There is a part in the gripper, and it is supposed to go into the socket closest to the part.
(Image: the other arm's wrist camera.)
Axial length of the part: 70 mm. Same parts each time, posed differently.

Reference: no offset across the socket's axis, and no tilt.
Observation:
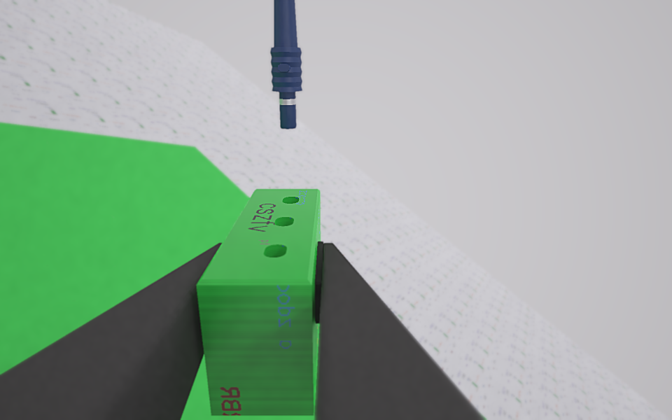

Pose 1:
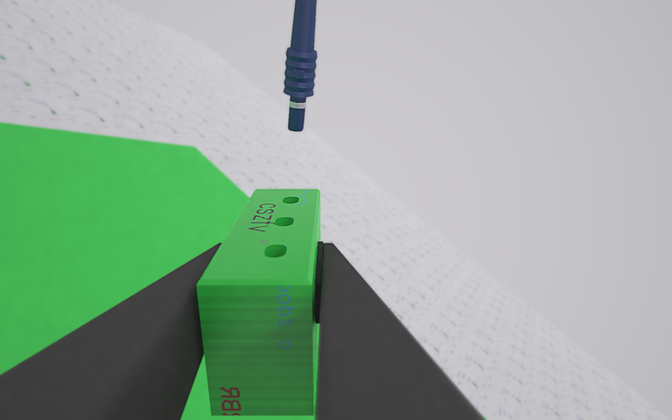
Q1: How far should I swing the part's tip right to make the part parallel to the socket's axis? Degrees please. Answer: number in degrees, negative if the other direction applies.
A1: +6
